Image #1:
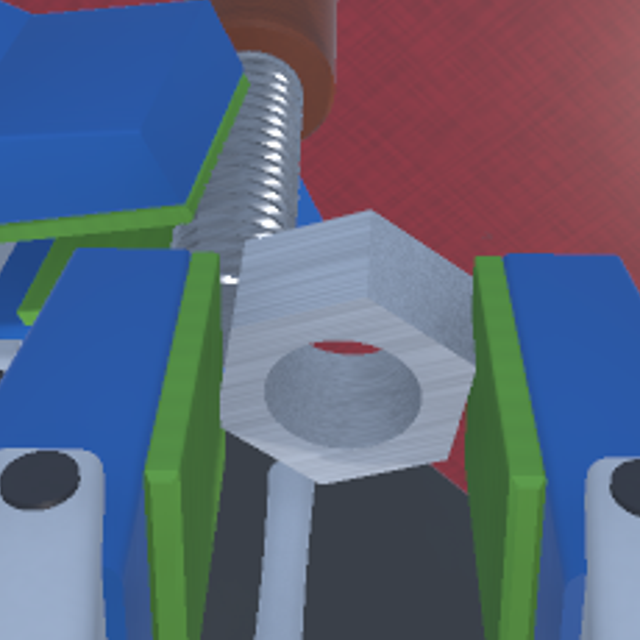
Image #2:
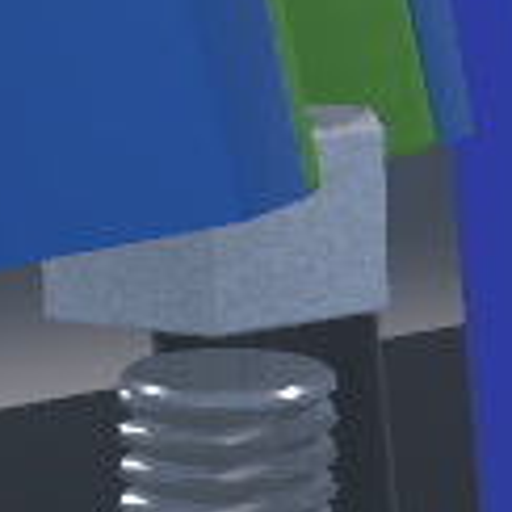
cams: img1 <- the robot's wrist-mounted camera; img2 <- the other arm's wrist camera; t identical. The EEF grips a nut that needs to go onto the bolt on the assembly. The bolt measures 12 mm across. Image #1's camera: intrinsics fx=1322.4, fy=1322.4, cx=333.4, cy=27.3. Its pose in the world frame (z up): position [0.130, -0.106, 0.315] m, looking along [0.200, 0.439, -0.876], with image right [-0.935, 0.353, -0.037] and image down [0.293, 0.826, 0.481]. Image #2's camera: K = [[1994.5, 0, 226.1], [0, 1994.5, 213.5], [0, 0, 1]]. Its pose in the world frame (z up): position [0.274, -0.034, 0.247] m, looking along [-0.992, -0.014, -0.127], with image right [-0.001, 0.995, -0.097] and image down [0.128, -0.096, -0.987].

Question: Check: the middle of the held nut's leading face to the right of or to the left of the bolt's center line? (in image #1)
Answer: Right

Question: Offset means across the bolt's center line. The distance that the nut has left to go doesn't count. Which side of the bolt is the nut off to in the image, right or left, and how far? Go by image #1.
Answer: Right, 10.7 mm

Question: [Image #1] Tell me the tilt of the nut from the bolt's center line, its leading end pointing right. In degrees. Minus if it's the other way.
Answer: +2.4

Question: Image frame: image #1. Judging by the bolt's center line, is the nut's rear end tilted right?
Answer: No

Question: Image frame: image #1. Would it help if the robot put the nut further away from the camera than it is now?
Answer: Yes

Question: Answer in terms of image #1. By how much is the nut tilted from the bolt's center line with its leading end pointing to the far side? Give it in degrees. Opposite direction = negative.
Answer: +0.9

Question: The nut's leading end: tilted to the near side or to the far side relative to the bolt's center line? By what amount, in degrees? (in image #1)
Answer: Far side, 0.9°
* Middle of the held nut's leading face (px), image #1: (348, 303)
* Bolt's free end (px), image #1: (224, 326)
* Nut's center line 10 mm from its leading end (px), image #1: (342, 394)
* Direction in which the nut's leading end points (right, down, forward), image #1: [0.06, -0.55, 0.84]
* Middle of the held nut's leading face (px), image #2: (216, 295)
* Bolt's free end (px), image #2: (227, 369)
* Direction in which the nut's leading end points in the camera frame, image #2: [0.03, 0.98, 0.17]
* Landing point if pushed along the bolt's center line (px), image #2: (216, 324)
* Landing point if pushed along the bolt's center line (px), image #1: (348, 288)

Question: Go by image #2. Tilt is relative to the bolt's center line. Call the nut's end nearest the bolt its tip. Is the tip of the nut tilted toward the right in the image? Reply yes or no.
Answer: yes

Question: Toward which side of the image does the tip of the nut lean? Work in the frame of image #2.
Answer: Right

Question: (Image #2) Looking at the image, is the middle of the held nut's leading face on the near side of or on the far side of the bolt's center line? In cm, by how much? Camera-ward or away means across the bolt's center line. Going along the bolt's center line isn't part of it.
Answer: Far side, 1.20 cm

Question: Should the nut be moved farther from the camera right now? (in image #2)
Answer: No
